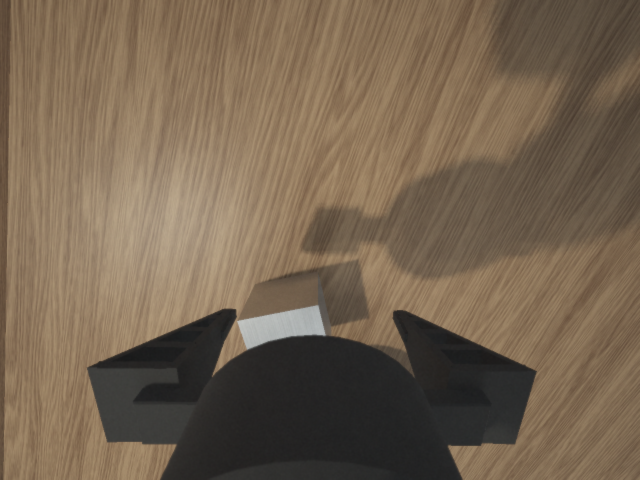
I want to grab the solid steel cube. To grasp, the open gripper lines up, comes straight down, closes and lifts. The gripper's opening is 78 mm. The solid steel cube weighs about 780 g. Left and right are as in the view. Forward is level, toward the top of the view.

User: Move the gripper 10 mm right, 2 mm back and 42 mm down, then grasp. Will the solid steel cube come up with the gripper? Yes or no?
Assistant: No

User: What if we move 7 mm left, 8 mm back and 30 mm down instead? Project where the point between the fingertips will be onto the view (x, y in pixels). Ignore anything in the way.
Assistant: (304, 298)

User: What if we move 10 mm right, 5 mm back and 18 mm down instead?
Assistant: (333, 303)
